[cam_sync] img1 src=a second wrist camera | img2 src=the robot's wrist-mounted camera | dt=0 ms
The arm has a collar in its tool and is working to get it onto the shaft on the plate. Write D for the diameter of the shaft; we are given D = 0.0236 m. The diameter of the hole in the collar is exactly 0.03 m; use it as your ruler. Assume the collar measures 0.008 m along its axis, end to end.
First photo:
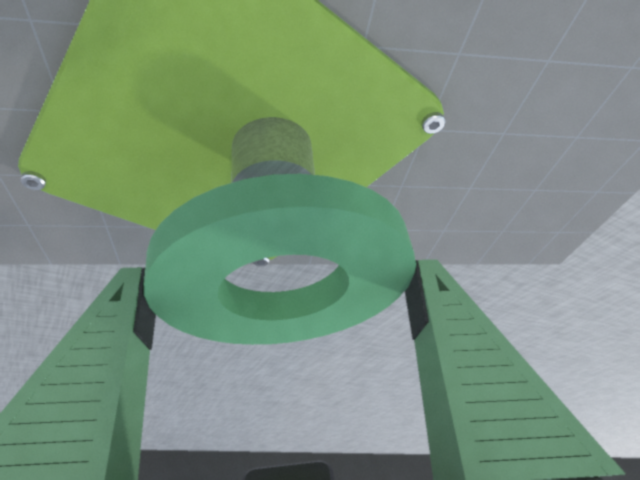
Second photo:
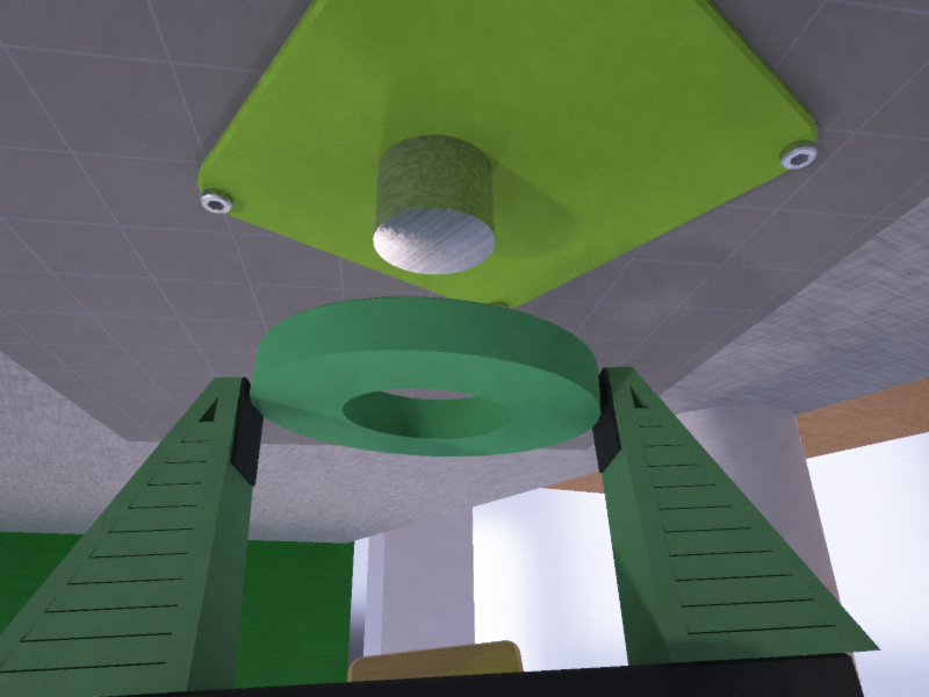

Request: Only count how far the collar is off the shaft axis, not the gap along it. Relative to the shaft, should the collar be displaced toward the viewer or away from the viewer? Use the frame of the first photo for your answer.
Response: Away from the viewer

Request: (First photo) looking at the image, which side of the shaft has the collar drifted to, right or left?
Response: right

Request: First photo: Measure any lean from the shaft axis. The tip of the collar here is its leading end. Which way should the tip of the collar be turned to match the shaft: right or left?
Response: Right

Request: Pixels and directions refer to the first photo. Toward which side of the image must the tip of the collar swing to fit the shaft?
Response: Right
